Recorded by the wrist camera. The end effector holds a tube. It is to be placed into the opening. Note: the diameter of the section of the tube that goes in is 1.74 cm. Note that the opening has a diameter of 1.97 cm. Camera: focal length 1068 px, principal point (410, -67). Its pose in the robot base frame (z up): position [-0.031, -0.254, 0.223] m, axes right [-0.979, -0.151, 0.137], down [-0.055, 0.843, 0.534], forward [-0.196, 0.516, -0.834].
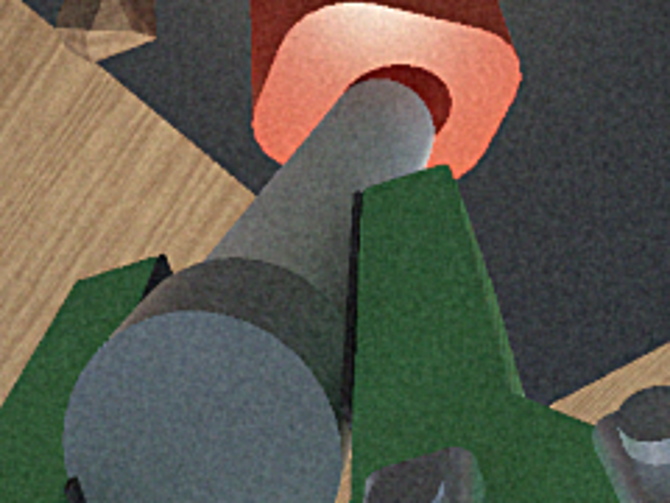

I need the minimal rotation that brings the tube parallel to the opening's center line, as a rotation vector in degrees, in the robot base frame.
[-27, -18, 0]
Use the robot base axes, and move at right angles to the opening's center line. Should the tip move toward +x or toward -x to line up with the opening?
-x
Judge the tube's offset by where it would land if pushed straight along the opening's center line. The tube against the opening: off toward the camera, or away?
toward the camera
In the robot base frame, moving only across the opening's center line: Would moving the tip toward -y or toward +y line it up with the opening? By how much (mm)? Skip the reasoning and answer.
+y, 2 mm
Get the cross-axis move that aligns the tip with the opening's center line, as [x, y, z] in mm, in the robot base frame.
[-3.4, 1.8, 0.0]
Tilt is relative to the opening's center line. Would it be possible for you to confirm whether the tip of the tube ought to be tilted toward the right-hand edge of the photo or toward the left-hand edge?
It ought to be tilted toward the left-hand edge.
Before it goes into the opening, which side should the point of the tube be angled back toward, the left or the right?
It should be angled back toward the left.
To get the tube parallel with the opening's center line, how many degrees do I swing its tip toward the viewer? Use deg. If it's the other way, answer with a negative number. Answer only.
31
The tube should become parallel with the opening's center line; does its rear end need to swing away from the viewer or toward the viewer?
away
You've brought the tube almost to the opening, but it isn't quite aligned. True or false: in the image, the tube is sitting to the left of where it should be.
True
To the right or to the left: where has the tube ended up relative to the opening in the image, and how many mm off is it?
To the left, 3 mm
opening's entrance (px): (394, 109)
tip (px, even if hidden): (381, 131)
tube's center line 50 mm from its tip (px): (321, 236)
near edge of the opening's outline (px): (386, 65)
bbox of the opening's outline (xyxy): [336, 64, 451, 152]
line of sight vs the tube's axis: 16°
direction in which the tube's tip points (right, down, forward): [0.11, -0.06, 0.99]
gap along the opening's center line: 7 mm
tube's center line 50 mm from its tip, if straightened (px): (427, 412)
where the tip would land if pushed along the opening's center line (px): (376, 101)
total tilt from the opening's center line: 32°
